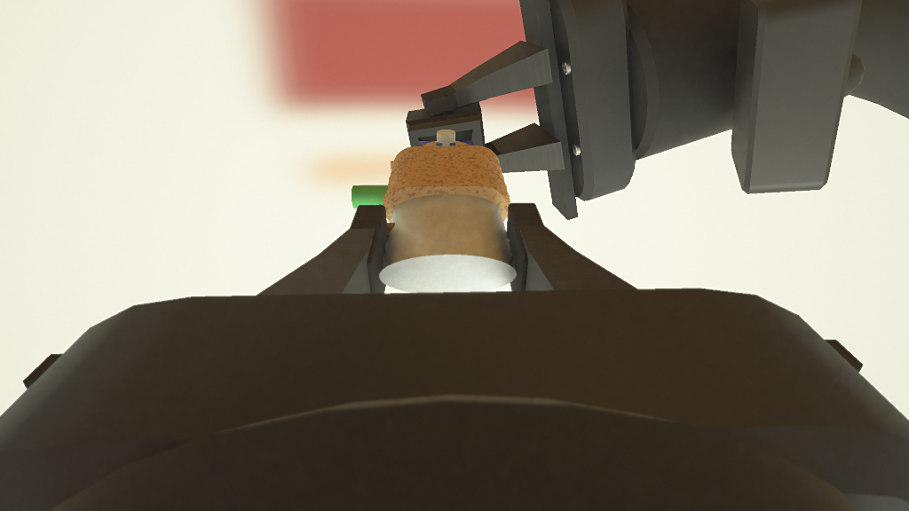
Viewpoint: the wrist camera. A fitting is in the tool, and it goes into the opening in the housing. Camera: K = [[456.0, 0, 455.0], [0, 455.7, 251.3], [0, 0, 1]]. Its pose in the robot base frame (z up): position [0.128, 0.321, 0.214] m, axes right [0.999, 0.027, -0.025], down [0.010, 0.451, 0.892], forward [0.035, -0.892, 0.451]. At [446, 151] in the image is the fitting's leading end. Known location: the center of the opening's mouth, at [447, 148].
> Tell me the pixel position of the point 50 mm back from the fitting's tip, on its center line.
[447, 212]
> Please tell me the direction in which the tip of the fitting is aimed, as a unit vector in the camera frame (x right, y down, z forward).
[-0.02, -0.52, 0.86]
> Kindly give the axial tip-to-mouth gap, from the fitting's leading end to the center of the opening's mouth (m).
0.018 m
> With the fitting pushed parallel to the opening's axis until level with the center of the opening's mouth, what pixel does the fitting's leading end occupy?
[445, 136]
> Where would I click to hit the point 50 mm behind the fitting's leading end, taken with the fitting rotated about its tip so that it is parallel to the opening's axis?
[447, 212]
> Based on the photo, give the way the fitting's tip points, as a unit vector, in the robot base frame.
[0.00, -1.00, -0.07]
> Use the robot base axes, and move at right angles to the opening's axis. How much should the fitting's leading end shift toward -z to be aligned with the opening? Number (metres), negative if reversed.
-0.005
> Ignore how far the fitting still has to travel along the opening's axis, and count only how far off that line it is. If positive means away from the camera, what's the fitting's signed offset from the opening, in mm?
-5 mm
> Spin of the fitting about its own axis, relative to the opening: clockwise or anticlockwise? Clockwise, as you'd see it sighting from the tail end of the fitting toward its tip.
clockwise
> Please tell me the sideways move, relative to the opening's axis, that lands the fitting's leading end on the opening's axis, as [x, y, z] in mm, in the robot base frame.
[0.8, -0.3, 4.8]
